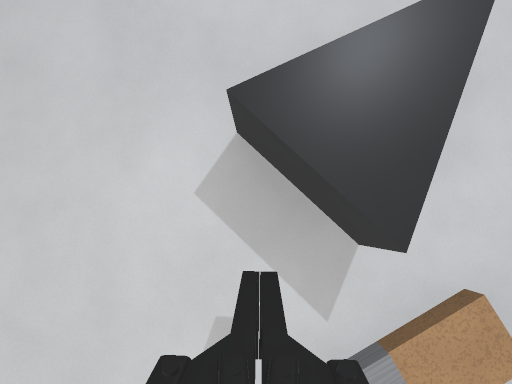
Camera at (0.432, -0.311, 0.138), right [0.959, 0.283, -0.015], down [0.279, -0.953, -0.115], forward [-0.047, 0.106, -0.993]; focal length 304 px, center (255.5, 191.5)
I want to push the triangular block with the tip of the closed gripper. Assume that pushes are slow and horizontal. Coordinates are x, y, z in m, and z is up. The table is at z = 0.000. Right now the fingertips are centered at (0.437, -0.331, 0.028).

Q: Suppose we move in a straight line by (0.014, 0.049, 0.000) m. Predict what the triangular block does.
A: It slides along with almost no turn.

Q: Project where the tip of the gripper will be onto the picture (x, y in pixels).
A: (333, 166)

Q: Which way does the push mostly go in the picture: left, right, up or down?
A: up

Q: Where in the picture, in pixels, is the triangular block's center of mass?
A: (358, 120)
